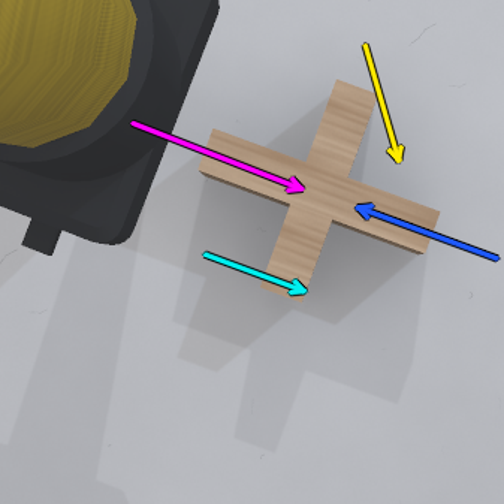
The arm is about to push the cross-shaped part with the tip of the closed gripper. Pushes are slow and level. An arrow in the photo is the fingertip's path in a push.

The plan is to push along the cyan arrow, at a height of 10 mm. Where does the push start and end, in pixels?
From [205, 254] to [304, 291]

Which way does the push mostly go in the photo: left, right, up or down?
right

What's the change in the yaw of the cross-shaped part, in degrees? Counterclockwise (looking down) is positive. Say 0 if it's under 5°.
29
